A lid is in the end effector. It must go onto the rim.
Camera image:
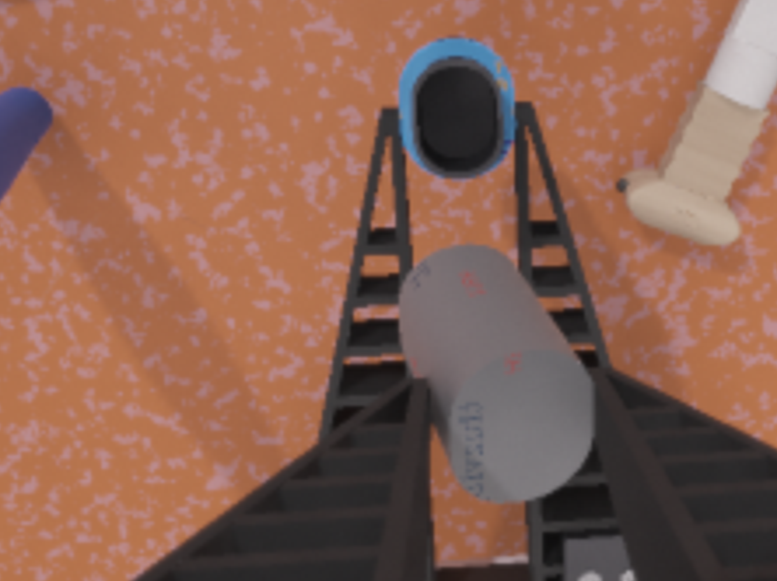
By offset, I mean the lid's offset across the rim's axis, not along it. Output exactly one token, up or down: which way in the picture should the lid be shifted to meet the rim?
up

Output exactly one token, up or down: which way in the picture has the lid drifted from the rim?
down

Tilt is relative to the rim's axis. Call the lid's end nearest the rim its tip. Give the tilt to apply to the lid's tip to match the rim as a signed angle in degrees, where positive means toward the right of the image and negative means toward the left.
+14°

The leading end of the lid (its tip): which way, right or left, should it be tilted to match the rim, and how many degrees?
Right, 14°

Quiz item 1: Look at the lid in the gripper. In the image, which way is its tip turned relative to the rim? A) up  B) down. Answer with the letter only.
A

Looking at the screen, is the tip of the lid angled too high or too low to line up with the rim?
Too high
